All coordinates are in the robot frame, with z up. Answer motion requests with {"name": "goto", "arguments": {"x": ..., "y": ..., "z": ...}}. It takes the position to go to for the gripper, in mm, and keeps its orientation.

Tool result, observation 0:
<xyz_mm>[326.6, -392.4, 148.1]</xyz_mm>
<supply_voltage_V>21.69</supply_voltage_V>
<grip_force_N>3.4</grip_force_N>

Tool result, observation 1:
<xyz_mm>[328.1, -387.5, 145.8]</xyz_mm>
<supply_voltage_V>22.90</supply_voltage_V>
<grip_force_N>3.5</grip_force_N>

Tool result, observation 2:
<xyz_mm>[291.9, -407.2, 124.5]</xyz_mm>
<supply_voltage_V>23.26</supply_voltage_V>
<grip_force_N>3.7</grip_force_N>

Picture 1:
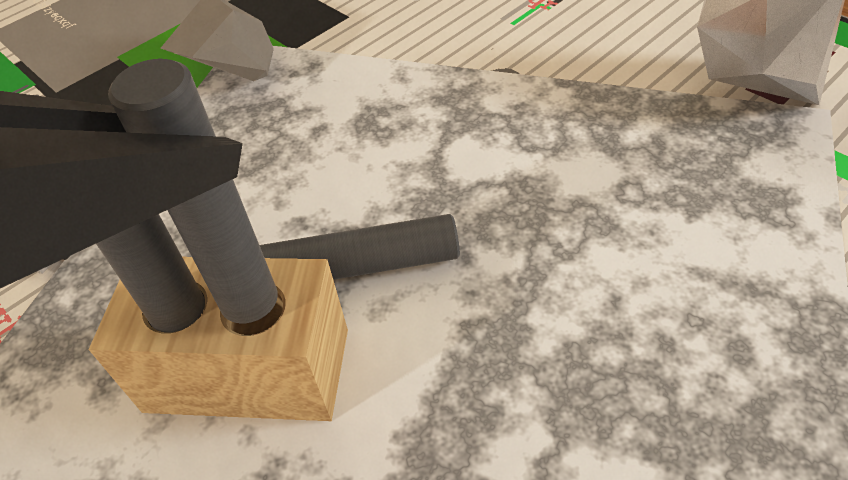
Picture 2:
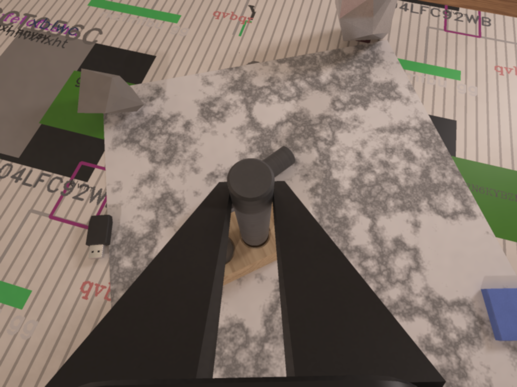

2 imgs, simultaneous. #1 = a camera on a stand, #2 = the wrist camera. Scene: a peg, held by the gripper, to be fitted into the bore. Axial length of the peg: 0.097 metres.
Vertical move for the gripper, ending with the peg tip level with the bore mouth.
{"name": "goto", "arguments": {"x": 291.9, "y": -407.2, "z": 120.2}}
